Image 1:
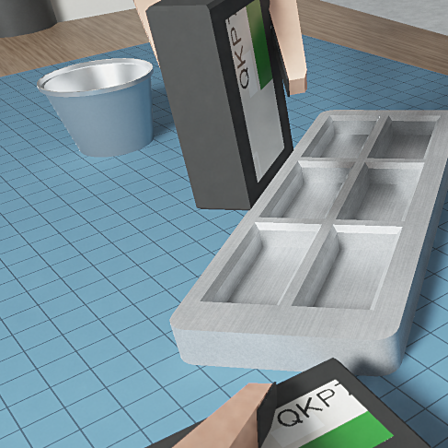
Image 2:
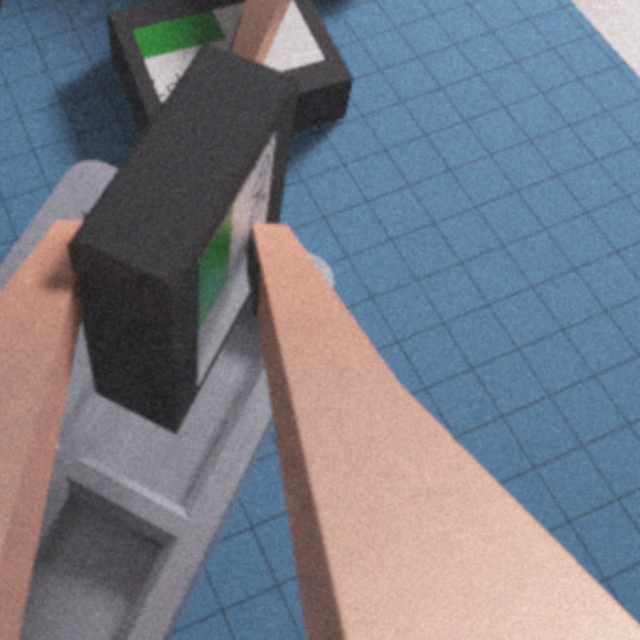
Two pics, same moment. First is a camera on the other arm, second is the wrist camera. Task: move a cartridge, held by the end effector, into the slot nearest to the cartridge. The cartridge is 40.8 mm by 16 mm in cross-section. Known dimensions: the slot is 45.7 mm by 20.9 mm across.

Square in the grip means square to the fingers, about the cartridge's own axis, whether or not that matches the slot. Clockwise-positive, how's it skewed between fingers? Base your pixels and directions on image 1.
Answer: +27°
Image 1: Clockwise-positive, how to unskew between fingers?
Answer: -27°
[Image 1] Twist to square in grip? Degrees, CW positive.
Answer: -27°
